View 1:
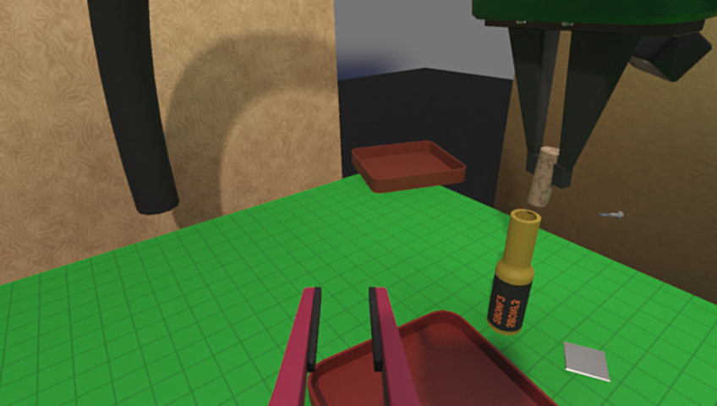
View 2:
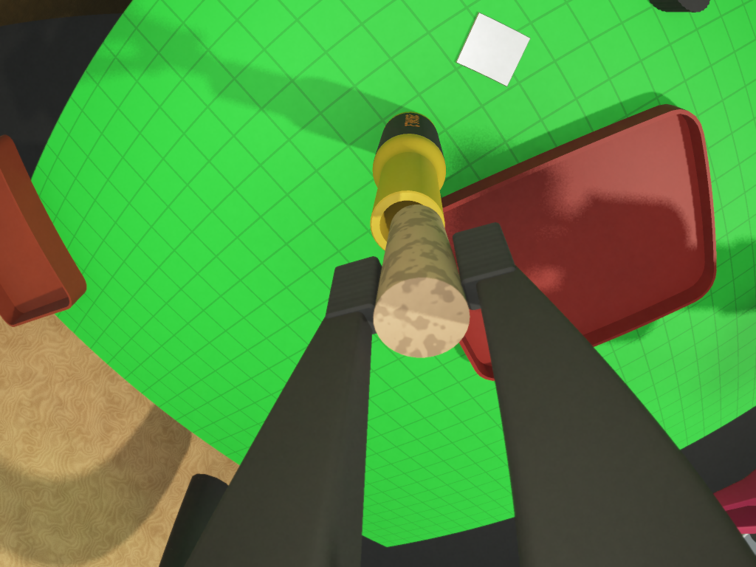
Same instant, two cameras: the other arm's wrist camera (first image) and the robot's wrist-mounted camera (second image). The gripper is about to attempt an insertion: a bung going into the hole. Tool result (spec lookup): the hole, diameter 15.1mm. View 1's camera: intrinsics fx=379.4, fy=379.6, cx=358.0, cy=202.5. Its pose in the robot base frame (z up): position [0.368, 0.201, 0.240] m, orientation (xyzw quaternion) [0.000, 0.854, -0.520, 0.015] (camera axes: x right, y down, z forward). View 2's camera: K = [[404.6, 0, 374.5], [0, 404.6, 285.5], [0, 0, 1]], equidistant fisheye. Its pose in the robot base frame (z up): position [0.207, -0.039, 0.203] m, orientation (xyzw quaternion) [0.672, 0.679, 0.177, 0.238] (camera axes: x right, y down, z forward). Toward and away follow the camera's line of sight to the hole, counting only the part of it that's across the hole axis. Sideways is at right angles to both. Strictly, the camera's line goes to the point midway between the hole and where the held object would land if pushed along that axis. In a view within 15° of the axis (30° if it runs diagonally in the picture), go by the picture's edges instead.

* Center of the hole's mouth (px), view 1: [525, 215]
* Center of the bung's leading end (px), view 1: [536, 202]
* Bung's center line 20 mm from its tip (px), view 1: [545, 176]
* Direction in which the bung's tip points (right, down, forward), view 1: [-0.06, 0.88, 0.47]
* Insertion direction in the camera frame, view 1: [0.02, 0.89, 0.46]
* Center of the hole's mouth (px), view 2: [407, 226]
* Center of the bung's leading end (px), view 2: [416, 230]
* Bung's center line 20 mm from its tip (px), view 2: [419, 267]
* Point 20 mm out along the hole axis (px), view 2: [405, 264]
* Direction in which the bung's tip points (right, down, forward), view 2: [0.07, -0.49, 0.87]
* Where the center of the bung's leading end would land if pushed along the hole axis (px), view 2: [416, 210]
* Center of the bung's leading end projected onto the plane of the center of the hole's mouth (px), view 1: [533, 217]
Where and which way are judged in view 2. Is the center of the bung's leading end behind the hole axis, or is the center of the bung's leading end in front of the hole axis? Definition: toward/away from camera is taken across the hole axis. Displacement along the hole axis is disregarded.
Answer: In front
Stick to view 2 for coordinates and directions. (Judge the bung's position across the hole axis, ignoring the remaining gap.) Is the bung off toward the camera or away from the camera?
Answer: toward the camera
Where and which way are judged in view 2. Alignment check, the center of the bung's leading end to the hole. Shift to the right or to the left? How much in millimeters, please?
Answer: 2 mm left
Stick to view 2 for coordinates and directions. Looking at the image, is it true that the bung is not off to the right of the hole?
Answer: No
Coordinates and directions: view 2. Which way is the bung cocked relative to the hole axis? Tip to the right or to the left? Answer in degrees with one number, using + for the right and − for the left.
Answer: -1
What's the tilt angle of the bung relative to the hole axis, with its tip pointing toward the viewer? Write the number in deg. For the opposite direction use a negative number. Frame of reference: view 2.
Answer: -5
